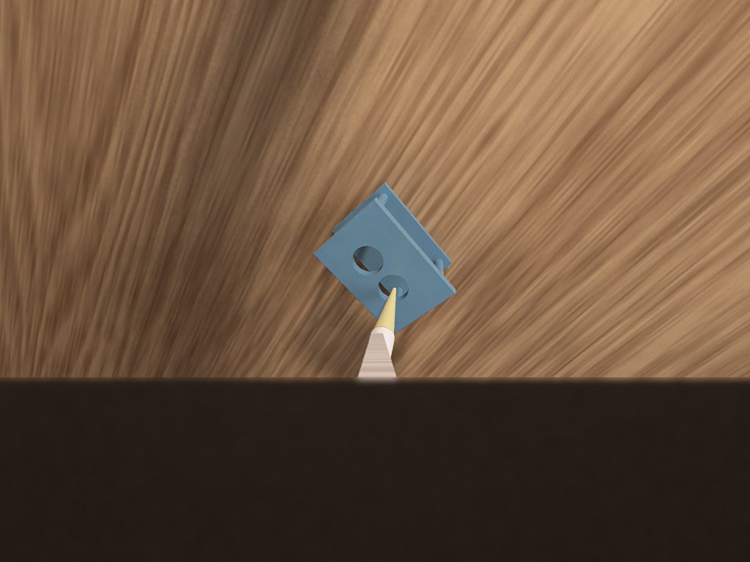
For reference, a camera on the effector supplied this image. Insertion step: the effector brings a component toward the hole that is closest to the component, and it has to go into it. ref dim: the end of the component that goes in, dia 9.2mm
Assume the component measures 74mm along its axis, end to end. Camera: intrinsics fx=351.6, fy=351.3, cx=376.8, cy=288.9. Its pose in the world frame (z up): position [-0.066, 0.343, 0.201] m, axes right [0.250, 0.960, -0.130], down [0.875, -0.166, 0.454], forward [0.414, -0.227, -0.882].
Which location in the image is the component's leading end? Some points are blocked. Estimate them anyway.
(394, 289)
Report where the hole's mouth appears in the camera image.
(393, 288)
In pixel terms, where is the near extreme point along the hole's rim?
(395, 274)
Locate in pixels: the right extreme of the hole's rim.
(408, 291)
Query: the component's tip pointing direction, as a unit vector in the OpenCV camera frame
[0.17, -0.50, 0.85]
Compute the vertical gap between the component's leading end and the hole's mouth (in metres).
0.0002
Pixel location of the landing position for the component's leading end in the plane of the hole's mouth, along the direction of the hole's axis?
(394, 289)
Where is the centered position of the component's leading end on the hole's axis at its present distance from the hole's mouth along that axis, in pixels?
(393, 288)
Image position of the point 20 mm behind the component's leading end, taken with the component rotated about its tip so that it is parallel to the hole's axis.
(390, 309)
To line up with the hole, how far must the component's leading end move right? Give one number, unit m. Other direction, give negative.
-0.0007
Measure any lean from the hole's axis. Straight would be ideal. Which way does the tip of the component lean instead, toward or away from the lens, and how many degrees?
Toward the lens, 4°
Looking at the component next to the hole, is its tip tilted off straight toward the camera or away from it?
Its tip is tilted off toward the camera.
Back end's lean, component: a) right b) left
b
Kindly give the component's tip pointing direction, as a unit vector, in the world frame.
[-0.05, 0.05, -1.00]
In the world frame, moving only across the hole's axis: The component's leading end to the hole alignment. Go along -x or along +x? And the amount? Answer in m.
0.0003 m -x
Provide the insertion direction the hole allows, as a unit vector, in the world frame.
[0.00, 0.00, -1.00]
